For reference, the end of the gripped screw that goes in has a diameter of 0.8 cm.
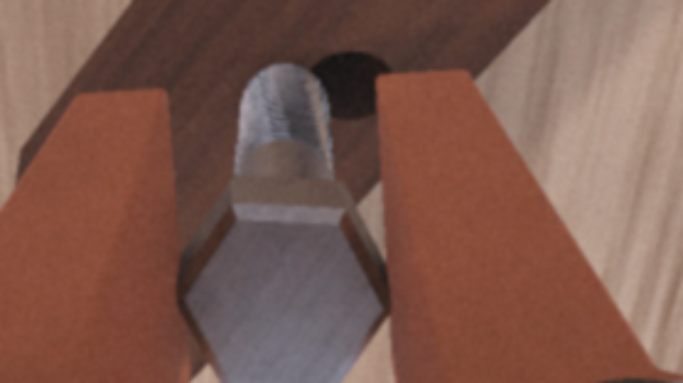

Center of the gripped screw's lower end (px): (284, 103)
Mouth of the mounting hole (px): (349, 86)
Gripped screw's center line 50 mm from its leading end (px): (283, 296)
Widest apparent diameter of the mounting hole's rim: 92 px
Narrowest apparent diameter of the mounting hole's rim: 69 px
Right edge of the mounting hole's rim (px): (395, 83)
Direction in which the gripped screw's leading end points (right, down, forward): [-0.01, -0.23, 0.97]
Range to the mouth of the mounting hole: 15.9 cm
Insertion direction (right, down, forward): [-0.03, -0.64, 0.76]
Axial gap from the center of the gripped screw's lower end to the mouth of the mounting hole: 0.32 cm
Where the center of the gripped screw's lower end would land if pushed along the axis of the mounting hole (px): (284, 81)
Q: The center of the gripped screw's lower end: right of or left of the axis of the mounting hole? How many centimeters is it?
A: Left, 0.62 cm
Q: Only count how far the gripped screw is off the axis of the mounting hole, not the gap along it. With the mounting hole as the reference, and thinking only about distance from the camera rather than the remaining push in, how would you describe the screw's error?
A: Closer to the camera than the target
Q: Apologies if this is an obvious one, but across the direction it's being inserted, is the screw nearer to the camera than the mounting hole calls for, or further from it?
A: nearer
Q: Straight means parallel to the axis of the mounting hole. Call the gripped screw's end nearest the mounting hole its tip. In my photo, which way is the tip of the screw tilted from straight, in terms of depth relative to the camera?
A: Away from the camera
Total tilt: 27°
